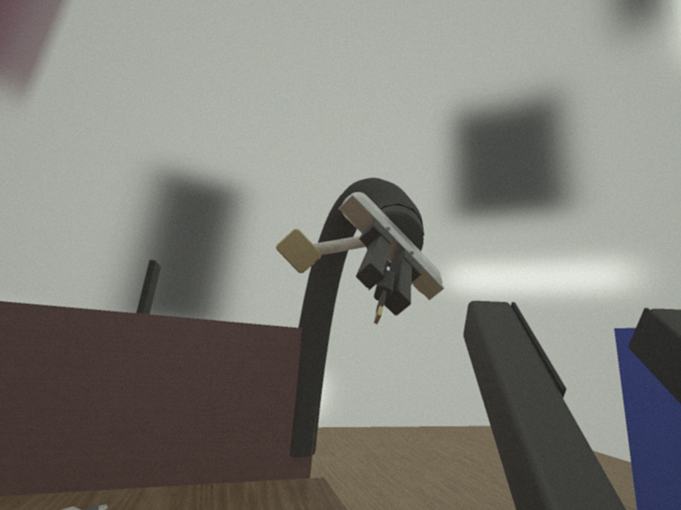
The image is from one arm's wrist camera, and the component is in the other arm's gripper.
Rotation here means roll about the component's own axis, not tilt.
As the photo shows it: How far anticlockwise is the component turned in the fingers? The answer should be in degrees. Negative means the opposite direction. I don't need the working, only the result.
23
